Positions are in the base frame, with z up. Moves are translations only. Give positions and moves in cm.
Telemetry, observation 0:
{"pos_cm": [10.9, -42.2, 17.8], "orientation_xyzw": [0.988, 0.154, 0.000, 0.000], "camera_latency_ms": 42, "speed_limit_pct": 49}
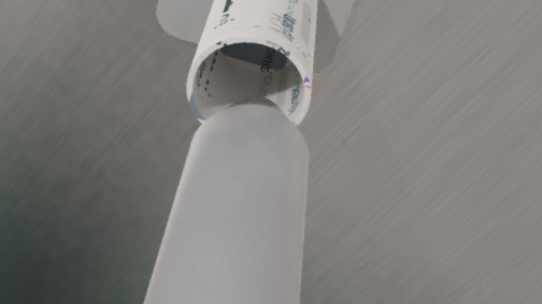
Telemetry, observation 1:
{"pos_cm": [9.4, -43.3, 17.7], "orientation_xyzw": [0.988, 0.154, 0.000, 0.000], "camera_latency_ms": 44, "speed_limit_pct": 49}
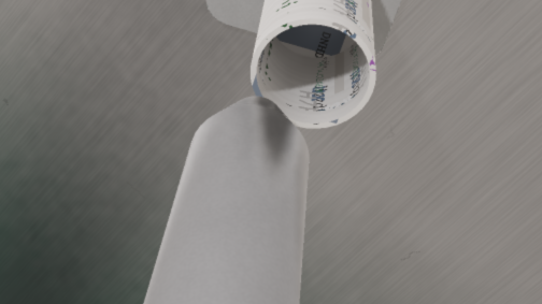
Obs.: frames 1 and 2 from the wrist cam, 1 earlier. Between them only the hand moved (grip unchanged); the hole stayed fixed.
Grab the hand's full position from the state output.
[9.4, -43.3, 17.7]

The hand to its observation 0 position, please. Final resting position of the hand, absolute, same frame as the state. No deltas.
[10.9, -42.2, 17.8]

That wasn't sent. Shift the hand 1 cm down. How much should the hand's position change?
[0.0, 0.0, -1.0]
